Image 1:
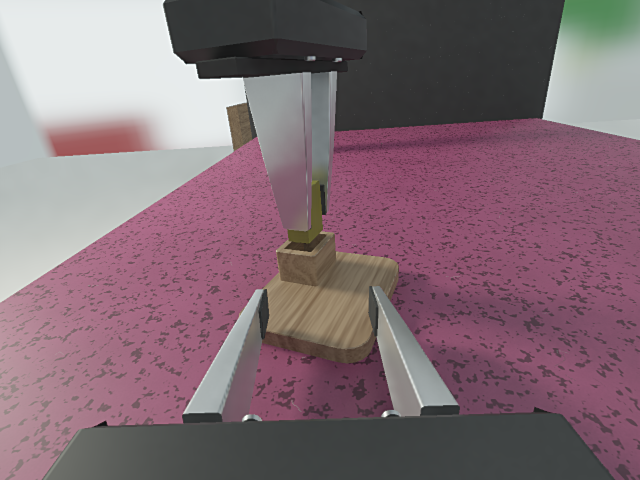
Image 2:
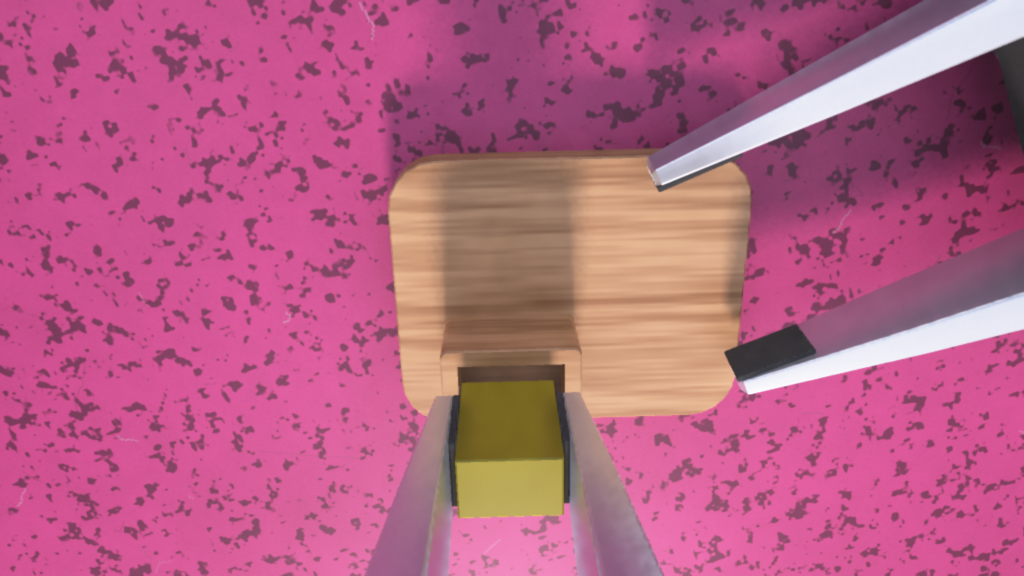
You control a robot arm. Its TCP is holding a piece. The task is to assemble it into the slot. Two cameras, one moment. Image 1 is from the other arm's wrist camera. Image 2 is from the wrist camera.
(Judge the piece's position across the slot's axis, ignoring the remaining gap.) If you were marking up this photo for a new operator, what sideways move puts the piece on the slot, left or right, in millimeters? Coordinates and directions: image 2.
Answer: Right, 1 mm
